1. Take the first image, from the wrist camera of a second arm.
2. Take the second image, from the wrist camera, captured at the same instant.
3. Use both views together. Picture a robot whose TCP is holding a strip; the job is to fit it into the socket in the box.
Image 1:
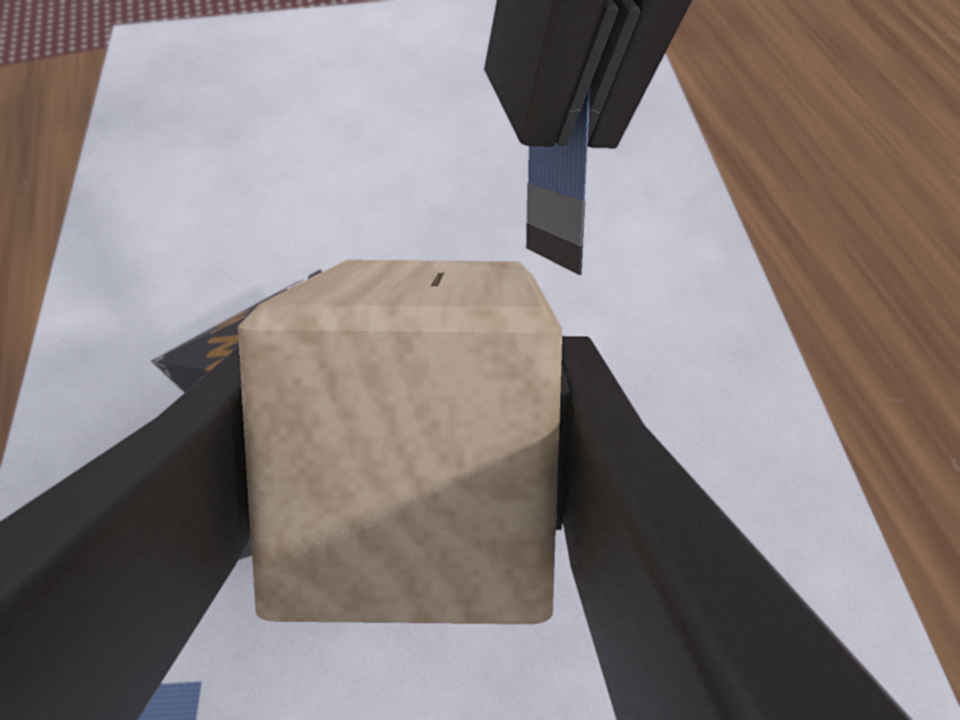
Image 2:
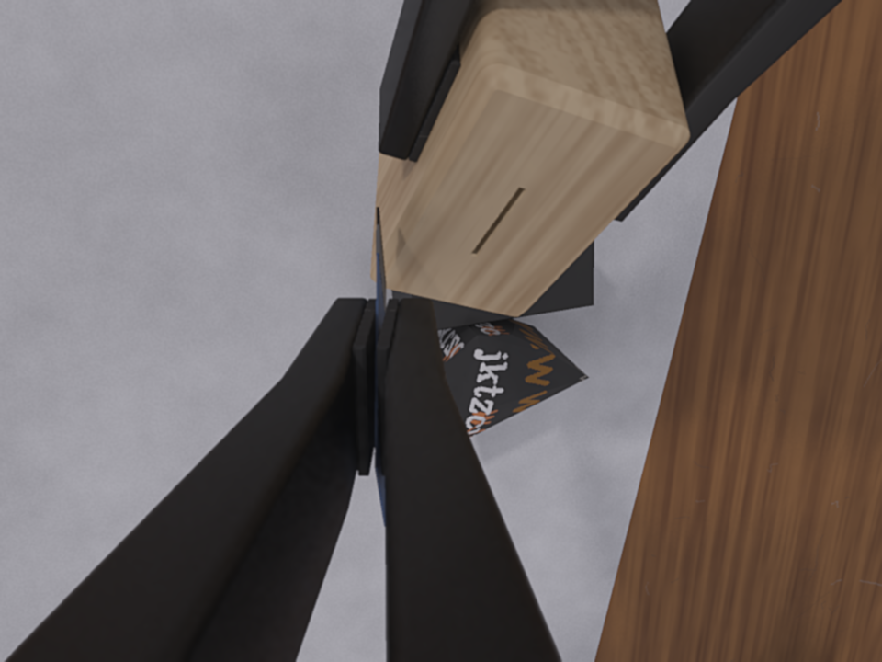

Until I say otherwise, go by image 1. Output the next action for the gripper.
Tilt the strip's tail end 8 degrees to the far side, pivoting on its tip. Roll it 21 degrees clockwise, as seen from its tail end. Shift the strip 15.7 mm left and 11.2 mm to the near side. Then guide it straight in.
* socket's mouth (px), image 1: [437, 277]
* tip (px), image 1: [551, 260]
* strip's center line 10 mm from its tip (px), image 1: [554, 191]
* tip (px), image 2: [381, 246]
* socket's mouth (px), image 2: [496, 224]
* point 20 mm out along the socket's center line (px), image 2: [500, 331]
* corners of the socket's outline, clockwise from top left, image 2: [519, 188], [525, 190], [476, 255], [471, 254]
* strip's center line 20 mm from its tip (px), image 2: [381, 343]
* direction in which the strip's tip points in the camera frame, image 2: [-0.05, -0.78, 0.62]
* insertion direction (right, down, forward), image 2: [0.01, -0.86, 0.51]
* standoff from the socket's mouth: 1.3 mm
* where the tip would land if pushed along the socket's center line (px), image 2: [381, 239]
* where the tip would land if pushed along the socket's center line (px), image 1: [551, 270]

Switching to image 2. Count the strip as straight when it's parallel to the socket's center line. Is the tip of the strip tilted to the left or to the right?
The tip is tilted to the left.

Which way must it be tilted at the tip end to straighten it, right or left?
right
